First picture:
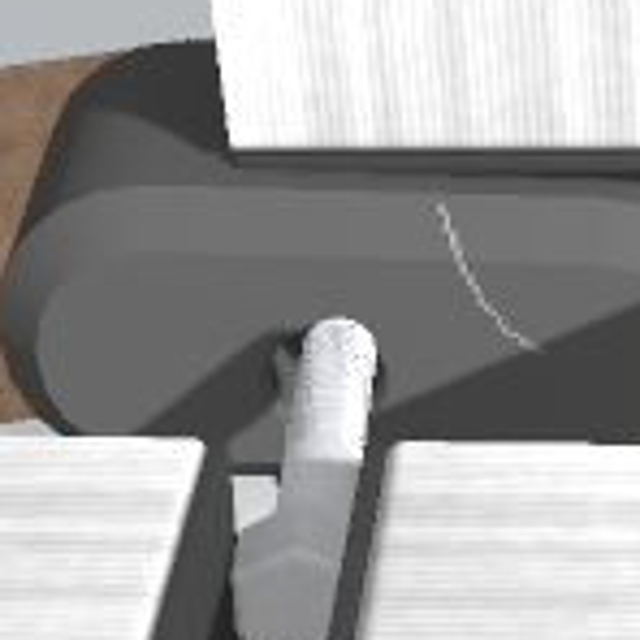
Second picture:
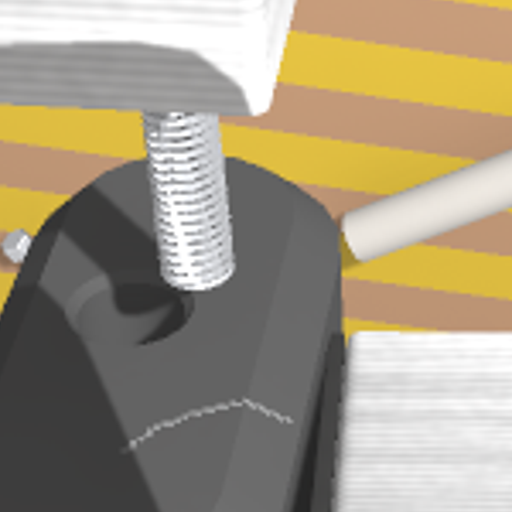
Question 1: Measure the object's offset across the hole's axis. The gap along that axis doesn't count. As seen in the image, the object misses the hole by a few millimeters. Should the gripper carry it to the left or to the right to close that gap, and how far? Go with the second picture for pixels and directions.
To the left, 3 mm

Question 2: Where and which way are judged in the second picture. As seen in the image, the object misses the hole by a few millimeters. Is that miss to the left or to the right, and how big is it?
To the right, 3 mm

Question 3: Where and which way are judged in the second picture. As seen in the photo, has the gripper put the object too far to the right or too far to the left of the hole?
It has put it too far to the right.

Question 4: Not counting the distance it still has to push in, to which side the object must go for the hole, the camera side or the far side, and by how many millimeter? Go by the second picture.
To the far side, 2 mm.

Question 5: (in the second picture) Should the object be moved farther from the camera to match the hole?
Yes
